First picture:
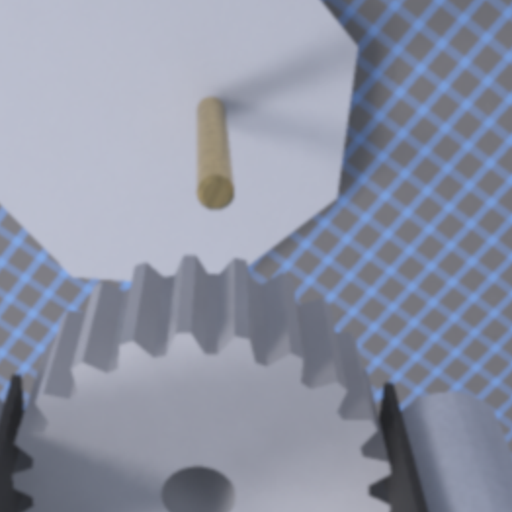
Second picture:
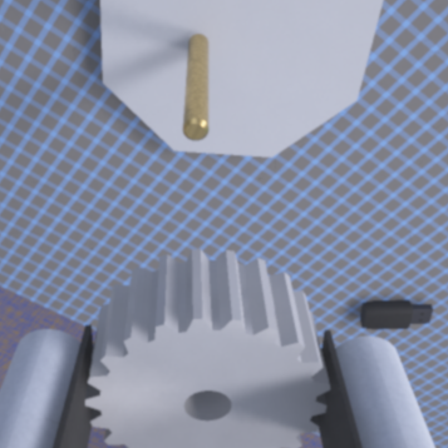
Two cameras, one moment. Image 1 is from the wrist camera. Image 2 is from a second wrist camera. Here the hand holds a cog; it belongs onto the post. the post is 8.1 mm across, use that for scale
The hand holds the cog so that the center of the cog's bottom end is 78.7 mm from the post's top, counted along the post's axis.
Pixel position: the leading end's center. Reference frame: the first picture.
(202, 401)
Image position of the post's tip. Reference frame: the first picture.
(215, 194)
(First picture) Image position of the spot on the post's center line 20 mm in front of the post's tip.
(217, 231)
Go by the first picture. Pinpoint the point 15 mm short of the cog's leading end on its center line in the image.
(199, 479)
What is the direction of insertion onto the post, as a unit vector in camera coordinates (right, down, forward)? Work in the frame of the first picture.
[0.01, -0.34, 0.94]
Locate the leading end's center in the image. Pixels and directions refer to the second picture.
(205, 332)
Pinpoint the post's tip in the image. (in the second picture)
(195, 131)
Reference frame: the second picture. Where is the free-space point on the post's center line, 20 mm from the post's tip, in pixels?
(194, 168)
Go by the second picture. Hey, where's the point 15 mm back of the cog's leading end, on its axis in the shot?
(207, 393)
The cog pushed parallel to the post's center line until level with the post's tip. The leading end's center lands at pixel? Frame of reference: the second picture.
(206, 132)
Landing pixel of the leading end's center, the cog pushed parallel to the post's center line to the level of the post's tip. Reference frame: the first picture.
(200, 194)
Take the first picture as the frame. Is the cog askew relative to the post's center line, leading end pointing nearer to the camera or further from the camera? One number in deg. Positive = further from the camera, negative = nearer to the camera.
-3.6
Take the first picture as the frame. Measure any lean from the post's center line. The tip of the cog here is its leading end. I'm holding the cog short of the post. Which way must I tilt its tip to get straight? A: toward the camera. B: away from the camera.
B
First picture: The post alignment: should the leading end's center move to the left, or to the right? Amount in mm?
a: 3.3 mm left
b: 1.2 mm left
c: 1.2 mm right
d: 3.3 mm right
d
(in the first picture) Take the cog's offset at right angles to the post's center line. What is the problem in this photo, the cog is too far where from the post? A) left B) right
A
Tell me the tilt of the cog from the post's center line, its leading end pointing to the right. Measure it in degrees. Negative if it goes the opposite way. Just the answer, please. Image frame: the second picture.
-1.7
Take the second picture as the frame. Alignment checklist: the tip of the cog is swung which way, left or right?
left
